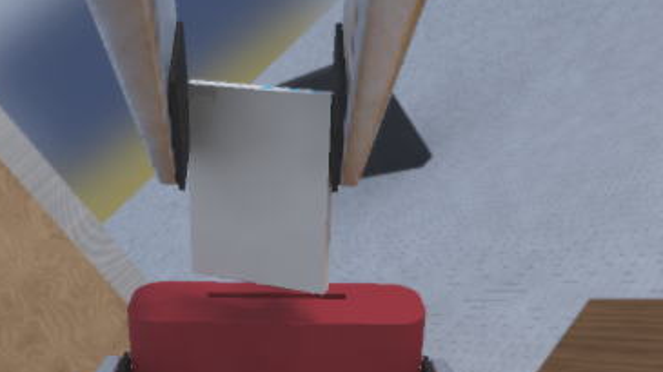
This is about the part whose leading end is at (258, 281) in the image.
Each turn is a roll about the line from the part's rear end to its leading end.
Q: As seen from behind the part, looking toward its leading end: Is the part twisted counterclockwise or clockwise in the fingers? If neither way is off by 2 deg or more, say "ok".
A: Clockwise
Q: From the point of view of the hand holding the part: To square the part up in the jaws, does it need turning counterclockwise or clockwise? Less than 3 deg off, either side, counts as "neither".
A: Counterclockwise
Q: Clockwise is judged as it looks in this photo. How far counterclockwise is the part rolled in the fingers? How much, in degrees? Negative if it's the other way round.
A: -22
